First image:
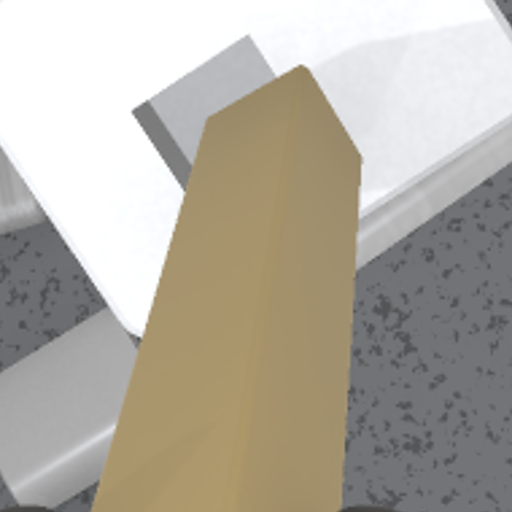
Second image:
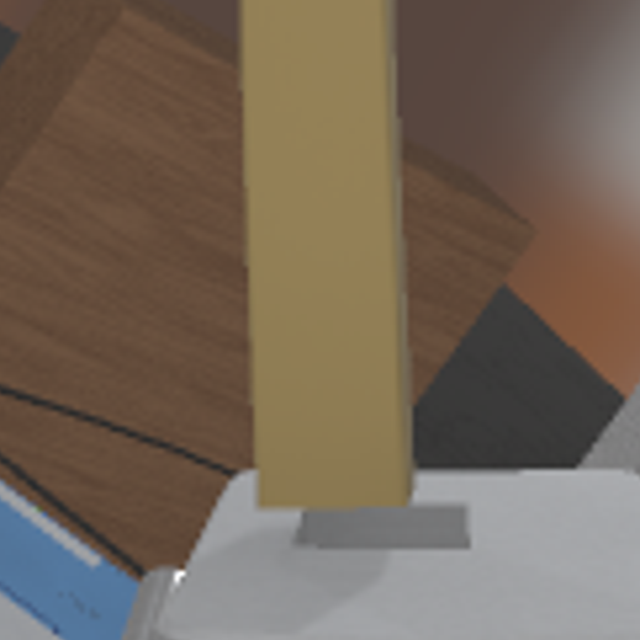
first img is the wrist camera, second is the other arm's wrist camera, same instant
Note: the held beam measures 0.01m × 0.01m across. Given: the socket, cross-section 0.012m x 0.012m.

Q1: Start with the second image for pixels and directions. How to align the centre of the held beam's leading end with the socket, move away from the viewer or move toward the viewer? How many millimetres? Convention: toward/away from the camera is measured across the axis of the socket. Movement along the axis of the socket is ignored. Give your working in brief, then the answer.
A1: Tip at (338, 498), socket at (383, 525)
Gap along the axis ≈ 3.0 mm
Pushed straight in, it lands at (338, 538)
Its miss has a component of 13.4 px toward the viewer
Scale that way ≈ 3.86 px/mm
Offset = 13.4 / 3.86 = 3.5 mm
=> 3.5 mm away

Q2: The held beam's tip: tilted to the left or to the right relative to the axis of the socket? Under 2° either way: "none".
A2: Right

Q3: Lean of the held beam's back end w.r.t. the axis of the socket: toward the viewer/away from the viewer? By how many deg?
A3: 7° away

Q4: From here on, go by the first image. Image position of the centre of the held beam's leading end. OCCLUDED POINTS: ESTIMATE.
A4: (283, 141)

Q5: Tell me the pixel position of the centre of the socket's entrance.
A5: (227, 130)

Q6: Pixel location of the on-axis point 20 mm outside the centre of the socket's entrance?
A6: (231, 167)

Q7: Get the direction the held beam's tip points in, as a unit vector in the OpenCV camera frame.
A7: [0.13, -0.29, 0.95]

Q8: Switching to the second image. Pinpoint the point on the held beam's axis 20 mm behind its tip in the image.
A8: (326, 213)

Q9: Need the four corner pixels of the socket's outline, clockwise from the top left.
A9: (305, 502), (467, 504), (470, 549), (291, 547)

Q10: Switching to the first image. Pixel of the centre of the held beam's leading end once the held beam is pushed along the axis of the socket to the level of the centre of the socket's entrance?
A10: (282, 136)

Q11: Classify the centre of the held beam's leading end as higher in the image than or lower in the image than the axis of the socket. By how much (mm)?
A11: 0.4 mm lower
